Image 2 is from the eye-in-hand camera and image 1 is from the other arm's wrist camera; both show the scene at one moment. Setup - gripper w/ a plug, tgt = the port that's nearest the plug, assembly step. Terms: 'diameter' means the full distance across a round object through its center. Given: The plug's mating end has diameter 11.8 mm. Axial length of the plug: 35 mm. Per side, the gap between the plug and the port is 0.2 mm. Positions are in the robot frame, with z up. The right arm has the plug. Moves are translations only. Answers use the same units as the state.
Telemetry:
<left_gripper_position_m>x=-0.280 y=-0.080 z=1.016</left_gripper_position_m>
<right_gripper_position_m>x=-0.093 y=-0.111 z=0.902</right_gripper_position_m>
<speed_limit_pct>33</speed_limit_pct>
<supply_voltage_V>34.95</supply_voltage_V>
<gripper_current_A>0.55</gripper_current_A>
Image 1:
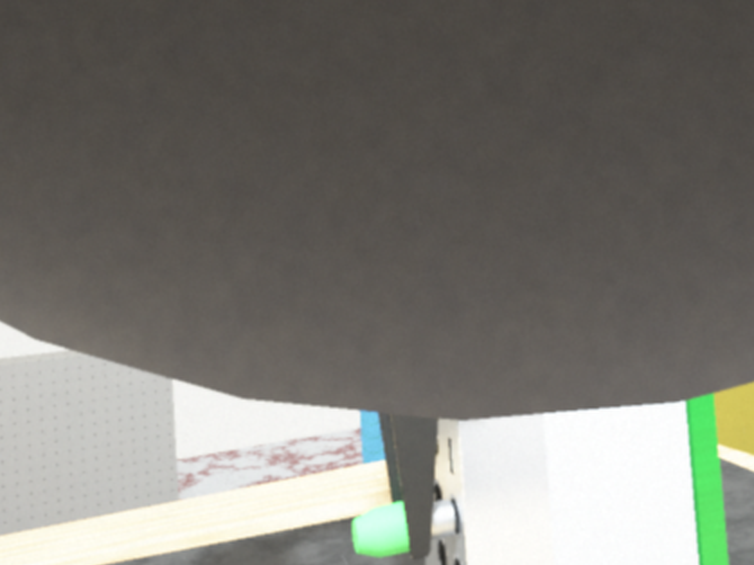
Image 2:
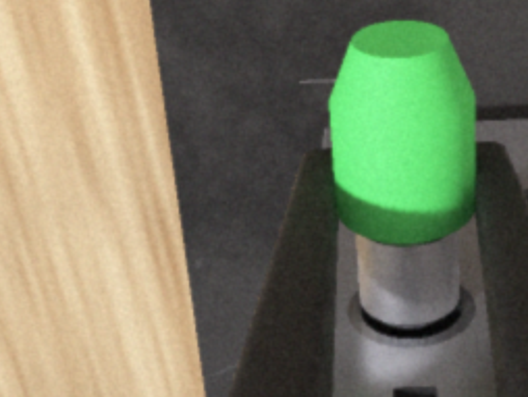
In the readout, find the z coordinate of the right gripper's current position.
0.902

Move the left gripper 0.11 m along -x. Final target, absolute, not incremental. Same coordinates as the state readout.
x=-0.390 y=-0.080 z=1.016
